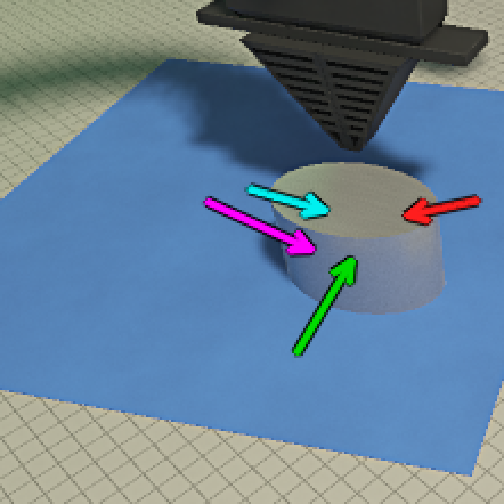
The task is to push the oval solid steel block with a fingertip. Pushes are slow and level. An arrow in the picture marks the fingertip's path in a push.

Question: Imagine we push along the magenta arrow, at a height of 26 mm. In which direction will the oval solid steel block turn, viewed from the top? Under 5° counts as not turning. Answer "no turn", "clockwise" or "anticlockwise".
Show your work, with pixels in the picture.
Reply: The push goes from (208, 202) to (310, 249).
In the picture, it goes mostly right.
The center of mass is at (359, 236). Projected to the push's height, it's at (357, 226).
The push's line passes below the center of mass.
Pushing right, below the center of mass, turns it counterclockwise.
Answer: anticlockwise
